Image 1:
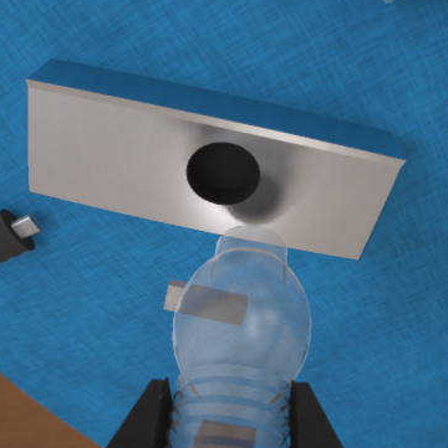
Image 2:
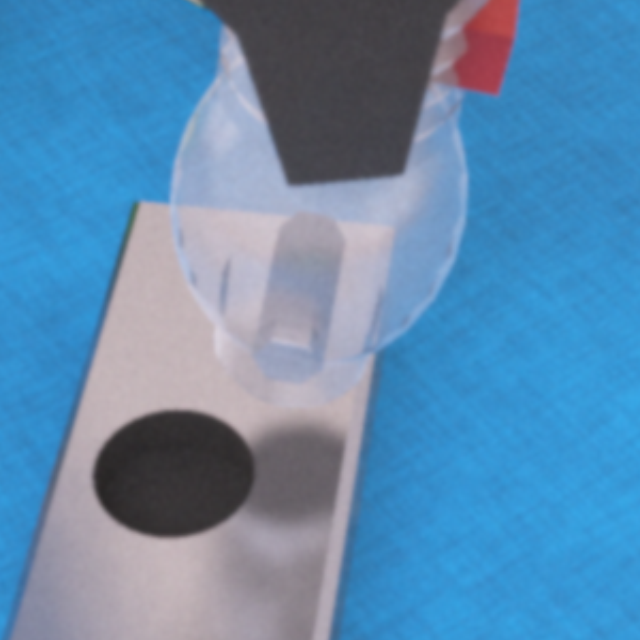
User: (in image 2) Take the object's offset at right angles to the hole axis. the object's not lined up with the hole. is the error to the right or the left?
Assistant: to the right

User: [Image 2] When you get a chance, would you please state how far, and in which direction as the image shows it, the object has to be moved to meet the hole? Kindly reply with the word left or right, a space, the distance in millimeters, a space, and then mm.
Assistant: left 17.5 mm

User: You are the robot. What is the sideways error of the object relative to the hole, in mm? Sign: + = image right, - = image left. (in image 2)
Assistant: +17.5 mm

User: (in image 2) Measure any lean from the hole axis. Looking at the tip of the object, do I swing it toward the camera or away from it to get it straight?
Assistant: Toward

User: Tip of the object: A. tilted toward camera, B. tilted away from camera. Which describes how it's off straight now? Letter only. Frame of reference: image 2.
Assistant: B

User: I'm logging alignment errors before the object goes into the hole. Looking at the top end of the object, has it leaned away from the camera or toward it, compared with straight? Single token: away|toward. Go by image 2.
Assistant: toward

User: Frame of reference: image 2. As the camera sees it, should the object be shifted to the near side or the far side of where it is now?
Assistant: the near side

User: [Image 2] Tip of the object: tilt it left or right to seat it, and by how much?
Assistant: Right by 7°
